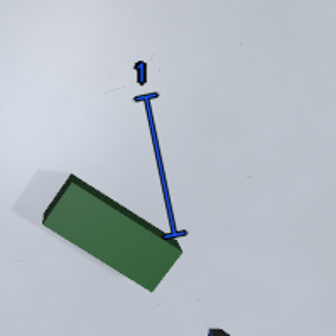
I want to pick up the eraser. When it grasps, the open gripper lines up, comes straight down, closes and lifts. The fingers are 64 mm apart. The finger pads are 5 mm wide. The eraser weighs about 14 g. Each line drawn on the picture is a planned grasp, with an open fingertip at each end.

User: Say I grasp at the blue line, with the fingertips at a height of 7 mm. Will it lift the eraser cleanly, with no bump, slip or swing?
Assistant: No.
